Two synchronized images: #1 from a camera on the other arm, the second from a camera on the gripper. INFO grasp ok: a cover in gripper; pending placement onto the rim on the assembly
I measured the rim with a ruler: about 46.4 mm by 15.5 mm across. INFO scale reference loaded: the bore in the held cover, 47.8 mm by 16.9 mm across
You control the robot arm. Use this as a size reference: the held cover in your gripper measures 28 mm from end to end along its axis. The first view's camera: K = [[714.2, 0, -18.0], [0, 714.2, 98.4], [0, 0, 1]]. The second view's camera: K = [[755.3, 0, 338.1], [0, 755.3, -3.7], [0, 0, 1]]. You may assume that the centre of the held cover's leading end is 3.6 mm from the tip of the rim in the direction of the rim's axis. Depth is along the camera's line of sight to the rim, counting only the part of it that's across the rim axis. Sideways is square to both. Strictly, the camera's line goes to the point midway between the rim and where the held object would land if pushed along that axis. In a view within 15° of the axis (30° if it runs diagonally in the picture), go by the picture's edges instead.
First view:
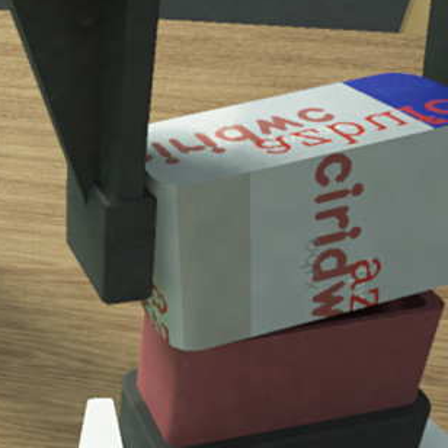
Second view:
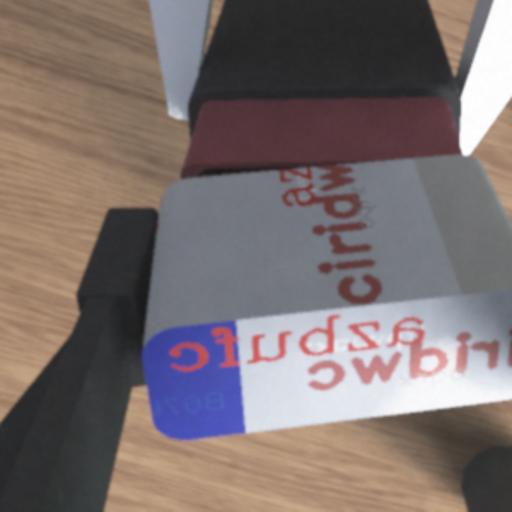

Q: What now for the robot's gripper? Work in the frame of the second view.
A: Tilt the cover's rear end 7 deg left and 4 deg toward the camera, pivoting on its leading end. Then slide it straight on.

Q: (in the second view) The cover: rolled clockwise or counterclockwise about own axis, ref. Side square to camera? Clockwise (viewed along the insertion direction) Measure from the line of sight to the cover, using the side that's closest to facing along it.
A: Clockwise
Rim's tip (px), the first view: (293,295)
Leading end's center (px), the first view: (294,278)
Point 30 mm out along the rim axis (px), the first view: (326,133)
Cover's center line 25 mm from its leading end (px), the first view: (297,140)
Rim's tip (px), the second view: (325,202)
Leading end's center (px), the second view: (327,216)
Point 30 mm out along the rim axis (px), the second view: (324,347)
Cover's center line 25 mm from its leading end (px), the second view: (350,346)
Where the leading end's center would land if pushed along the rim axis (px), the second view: (327,202)
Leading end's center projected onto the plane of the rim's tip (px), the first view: (291,296)
